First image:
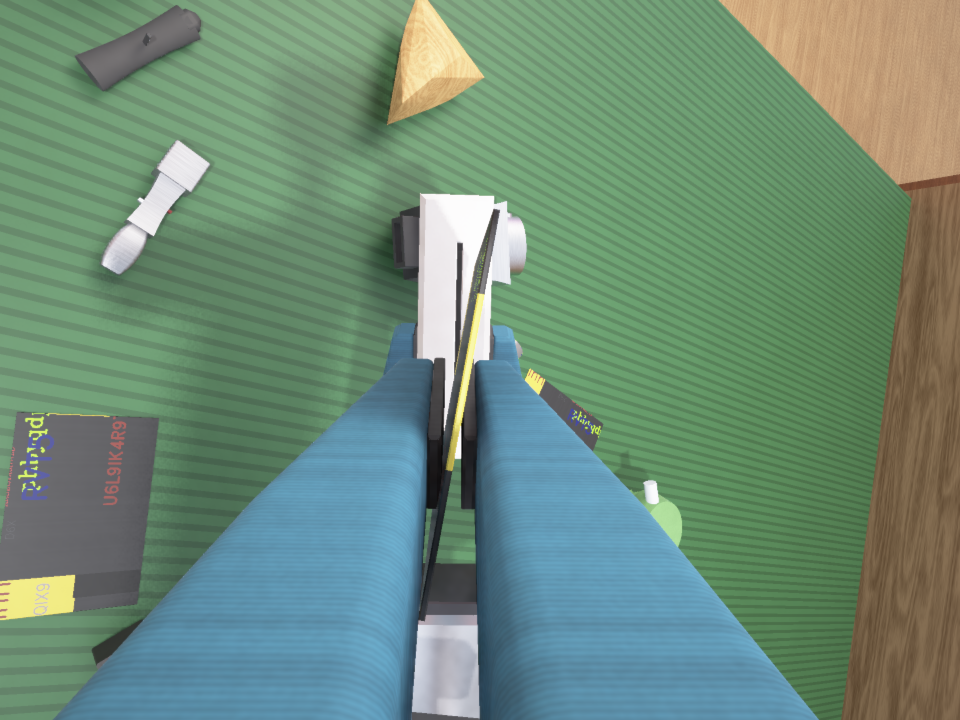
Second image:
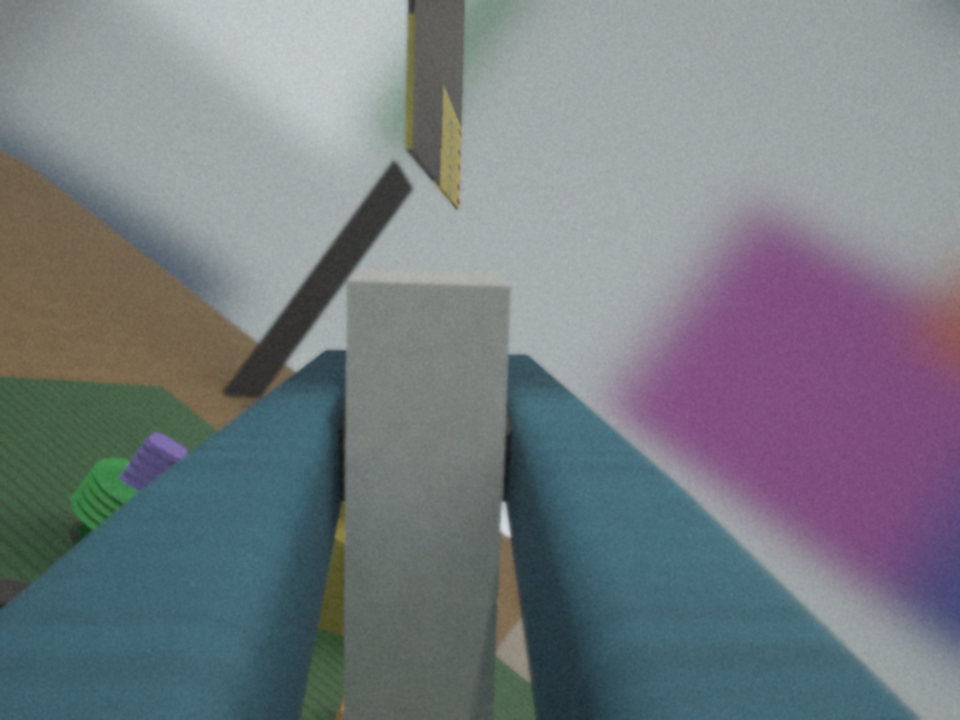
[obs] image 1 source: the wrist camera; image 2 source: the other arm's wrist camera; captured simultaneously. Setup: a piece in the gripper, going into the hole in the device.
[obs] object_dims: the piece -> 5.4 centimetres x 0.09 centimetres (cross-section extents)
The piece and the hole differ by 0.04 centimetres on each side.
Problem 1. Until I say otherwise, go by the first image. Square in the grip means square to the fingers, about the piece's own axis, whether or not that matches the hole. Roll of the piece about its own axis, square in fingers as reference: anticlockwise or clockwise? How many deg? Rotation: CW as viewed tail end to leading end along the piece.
clockwise, 9°
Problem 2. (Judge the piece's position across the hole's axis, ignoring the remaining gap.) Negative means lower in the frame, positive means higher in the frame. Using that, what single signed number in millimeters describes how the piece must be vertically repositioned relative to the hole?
+6.2 mm
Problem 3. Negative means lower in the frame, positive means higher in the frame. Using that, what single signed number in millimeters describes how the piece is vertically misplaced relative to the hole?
-6.2 mm
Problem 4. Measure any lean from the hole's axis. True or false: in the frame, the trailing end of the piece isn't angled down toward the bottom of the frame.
True
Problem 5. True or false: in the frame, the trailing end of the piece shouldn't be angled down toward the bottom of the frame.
False
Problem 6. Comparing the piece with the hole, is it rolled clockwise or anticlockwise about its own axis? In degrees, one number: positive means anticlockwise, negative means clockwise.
-9
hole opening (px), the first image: (457, 340)
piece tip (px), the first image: (457, 368)
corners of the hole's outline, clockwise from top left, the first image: (457, 244), (462, 245), (458, 434), (452, 433)
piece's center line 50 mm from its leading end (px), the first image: (457, 388)
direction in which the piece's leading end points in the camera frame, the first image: [-0.04, -0.06, 1.00]
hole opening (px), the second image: (436, 270)
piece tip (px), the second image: (439, 188)
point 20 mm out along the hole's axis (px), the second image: (439, 153)
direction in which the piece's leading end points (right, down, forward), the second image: [-0.03, 0.99, 0.10]
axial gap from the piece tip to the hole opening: 13.4 mm
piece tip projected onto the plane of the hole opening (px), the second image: (437, 270)
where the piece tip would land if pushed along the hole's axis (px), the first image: (457, 362)
